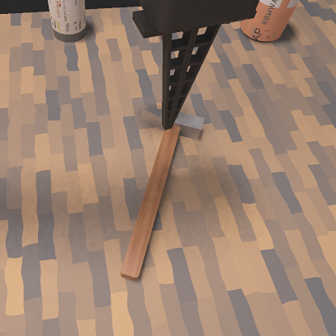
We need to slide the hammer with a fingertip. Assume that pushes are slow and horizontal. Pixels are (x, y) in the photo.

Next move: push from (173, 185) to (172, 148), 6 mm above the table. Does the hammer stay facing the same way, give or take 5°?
No
